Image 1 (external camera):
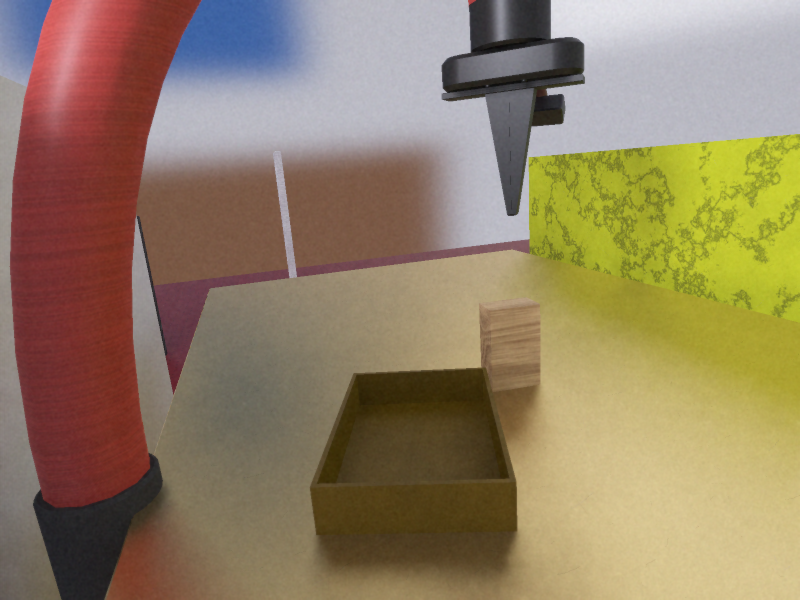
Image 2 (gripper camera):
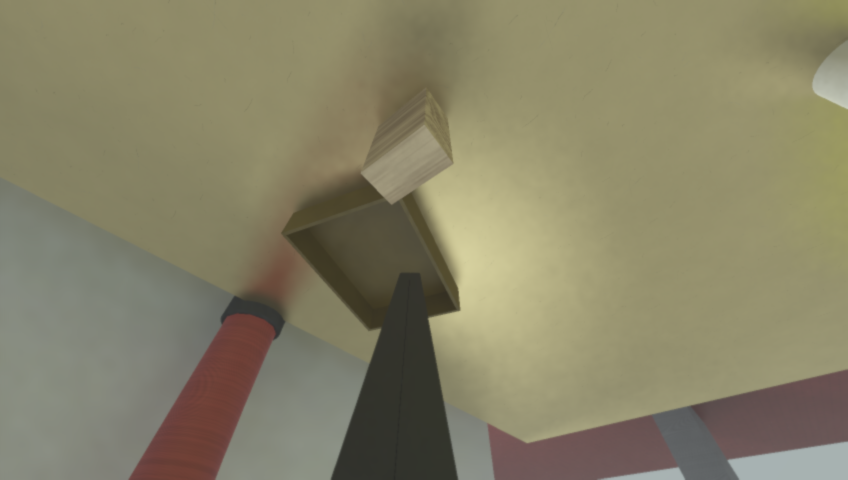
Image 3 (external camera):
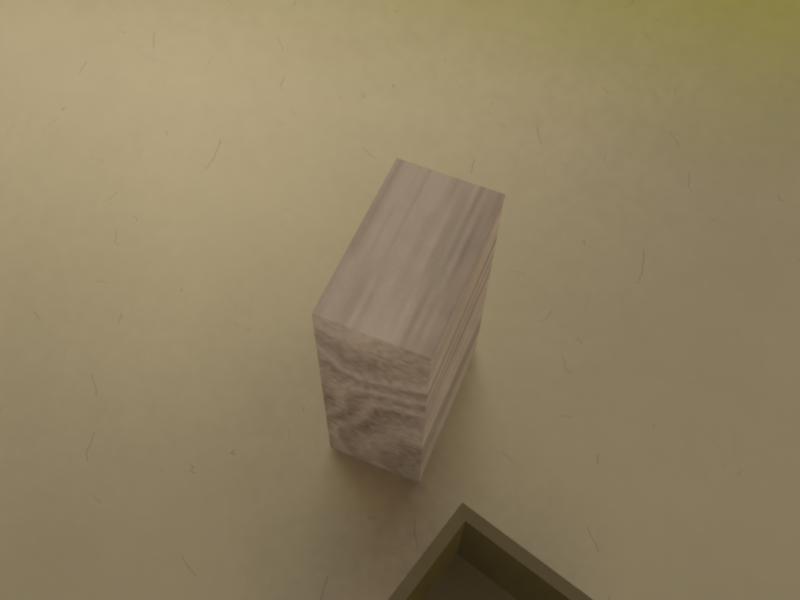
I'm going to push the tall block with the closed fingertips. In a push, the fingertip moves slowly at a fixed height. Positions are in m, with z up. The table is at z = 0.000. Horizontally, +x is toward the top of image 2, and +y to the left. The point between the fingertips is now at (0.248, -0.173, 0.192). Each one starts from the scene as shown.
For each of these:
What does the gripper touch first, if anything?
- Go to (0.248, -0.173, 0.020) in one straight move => The tall block
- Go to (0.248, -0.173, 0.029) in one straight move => The tall block
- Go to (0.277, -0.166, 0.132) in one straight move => Nothing
